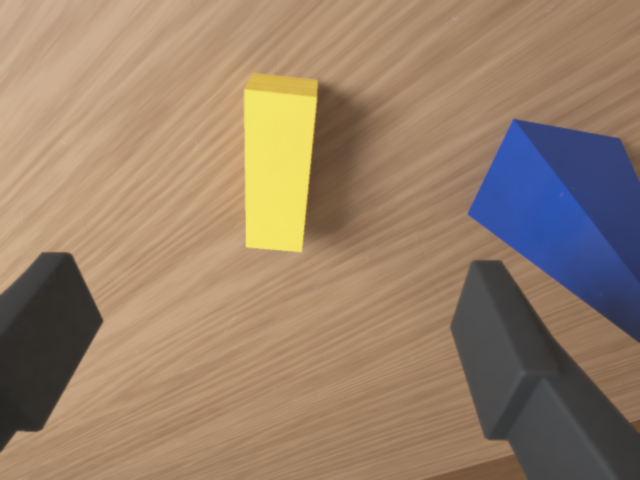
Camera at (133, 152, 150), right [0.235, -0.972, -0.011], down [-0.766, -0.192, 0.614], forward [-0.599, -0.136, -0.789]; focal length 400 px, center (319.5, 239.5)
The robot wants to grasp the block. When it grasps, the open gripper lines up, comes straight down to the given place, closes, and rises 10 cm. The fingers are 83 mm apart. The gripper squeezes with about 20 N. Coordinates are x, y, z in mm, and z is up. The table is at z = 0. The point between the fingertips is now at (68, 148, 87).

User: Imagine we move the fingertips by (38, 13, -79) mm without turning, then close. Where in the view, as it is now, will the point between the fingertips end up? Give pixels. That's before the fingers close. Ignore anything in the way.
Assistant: (278, 26)

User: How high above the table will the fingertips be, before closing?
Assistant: 7 mm

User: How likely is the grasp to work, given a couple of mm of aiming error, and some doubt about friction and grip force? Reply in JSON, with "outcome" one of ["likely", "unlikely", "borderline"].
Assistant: {"outcome": "unlikely"}
